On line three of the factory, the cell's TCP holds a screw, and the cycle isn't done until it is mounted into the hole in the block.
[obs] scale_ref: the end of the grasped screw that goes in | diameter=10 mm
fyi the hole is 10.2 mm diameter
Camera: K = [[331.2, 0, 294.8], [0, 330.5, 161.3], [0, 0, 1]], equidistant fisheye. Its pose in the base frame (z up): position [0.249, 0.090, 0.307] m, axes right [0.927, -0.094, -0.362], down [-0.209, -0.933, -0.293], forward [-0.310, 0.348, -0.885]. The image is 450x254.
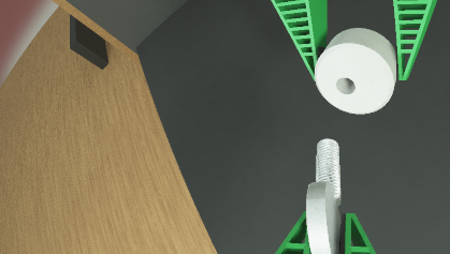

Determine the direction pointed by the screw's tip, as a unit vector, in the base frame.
[-0.01, 0.91, -0.42]
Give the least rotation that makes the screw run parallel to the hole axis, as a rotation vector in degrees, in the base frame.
[-6, -7, -15]
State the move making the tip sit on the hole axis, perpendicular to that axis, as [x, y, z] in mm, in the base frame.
[1.2, 4.4, 7.9]
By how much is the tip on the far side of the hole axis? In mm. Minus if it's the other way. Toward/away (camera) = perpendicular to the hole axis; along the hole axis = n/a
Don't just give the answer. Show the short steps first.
Tip at [327, 146], hole at [345, 86]
Gap along the axis ≈ 37.0 mm
Pushed straight in, it lands at [348, 101]
Its miss has a component of 12.3 px further from the camera
Scale that way ≈ 1.56 px/mm
Offset = 12.3 / 1.56 = 7.9 mm
=> 7.9
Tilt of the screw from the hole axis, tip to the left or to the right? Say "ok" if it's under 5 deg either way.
Left
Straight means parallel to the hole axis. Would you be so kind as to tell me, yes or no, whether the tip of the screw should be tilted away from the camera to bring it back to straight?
No
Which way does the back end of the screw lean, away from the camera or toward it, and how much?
Toward the camera, 5 degrees.
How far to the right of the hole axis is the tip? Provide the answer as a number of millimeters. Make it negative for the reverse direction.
4.6
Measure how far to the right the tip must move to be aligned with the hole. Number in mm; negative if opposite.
-4.6
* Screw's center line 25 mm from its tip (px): [328, 190]
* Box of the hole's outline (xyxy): [336, 77, 355, 94]
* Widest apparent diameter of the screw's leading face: 22 px
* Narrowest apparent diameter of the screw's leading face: 16 px
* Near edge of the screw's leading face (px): [331, 138]
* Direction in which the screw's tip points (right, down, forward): [0.06, -0.72, 0.69]
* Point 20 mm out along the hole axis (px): [334, 107]
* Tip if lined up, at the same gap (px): [323, 130]
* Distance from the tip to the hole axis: 9.1 mm
